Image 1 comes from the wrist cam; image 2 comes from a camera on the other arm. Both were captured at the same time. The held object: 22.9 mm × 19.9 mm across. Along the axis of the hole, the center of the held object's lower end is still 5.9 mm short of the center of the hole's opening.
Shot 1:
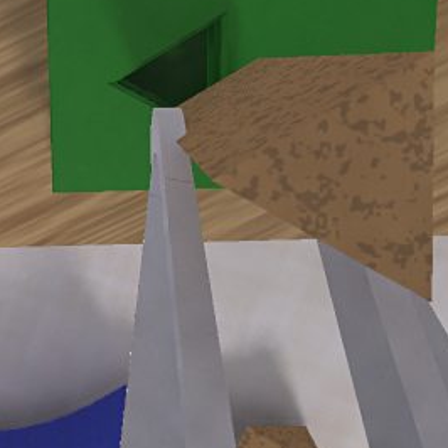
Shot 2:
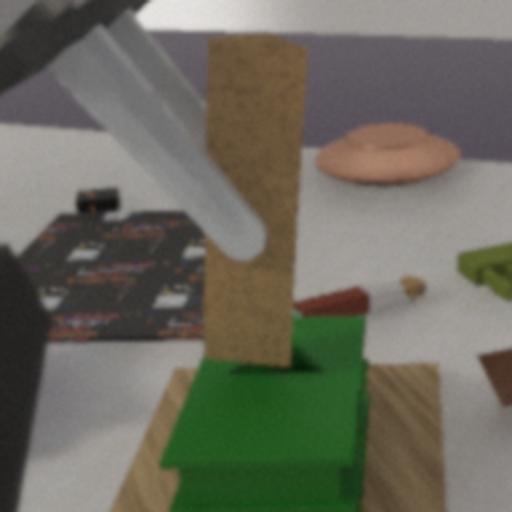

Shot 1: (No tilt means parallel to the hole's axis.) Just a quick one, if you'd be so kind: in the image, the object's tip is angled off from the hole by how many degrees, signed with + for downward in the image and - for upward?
+8°

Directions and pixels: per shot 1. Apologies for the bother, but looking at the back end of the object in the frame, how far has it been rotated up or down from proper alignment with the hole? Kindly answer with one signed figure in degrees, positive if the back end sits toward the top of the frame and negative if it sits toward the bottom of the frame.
+8°

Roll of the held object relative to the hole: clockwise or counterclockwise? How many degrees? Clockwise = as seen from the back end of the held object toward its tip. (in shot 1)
0 deg

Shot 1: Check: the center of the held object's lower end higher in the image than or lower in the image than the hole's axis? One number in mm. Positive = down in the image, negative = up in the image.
6.4

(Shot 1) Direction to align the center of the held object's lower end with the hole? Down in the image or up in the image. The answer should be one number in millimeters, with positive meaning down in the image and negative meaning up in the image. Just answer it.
-6.4

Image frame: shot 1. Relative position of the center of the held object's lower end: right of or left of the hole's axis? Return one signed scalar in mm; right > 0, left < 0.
6.4

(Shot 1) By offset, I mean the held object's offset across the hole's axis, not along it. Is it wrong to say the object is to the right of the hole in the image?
No

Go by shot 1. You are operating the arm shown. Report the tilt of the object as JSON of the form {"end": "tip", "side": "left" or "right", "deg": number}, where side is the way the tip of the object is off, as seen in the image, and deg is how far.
{"end": "tip", "side": "right", "deg": 3}

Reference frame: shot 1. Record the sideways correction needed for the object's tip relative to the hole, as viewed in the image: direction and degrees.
Left, 3°
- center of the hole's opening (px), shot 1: [186, 81]
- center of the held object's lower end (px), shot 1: [223, 118]
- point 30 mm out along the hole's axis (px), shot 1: [215, 109]
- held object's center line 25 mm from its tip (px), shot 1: [247, 128]
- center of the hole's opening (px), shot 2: [279, 359]
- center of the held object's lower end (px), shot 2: [250, 351]
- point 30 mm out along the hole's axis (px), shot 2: [268, 259]
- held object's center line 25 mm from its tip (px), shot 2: [253, 264]
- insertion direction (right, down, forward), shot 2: [0.04, 0.87, 0.49]
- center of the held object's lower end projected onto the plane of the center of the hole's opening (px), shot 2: [252, 371]
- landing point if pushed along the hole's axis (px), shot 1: [217, 112]

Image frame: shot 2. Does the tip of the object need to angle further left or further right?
Further right

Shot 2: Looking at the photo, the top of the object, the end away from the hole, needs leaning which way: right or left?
left
